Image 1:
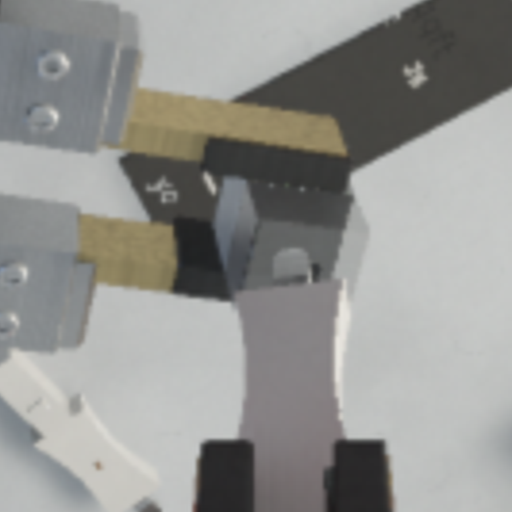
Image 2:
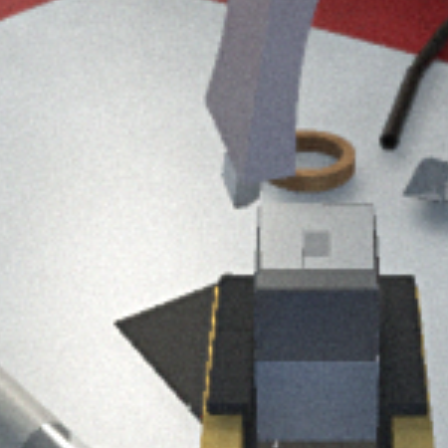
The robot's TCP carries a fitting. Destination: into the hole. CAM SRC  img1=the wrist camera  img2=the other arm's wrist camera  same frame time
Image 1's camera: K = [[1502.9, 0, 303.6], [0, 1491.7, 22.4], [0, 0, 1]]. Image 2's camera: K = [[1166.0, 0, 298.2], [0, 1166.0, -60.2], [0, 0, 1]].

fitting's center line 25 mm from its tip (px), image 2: (265,26)
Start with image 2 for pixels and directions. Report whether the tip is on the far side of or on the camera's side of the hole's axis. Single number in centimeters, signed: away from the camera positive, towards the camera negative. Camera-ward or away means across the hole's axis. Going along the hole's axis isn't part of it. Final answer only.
-0.50
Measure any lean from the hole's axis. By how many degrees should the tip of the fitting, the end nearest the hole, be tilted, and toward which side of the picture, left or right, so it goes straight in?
8° to the right
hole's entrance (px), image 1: (302,273)
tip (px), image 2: (238,201)
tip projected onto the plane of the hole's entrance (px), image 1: (279,212)
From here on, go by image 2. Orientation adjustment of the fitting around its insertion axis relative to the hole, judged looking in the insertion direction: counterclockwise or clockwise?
clockwise
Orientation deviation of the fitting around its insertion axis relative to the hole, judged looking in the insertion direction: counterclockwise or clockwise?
counterclockwise
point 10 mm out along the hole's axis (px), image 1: (316,314)
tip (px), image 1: (292,253)
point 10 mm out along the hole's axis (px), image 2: (316,176)
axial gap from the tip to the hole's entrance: 1.06 cm
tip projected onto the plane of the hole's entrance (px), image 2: (240,274)
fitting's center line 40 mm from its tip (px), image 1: (293,494)
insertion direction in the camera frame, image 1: [-0.17, -0.38, 0.91]
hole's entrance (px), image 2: (317,243)
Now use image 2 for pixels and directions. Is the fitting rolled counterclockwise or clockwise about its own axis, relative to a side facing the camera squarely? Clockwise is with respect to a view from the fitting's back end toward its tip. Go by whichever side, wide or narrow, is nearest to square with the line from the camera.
counterclockwise
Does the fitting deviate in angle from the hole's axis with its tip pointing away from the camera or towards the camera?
away
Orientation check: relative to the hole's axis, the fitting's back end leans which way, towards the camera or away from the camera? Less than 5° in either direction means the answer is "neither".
towards
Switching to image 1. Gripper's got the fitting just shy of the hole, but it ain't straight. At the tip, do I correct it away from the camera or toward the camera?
Away
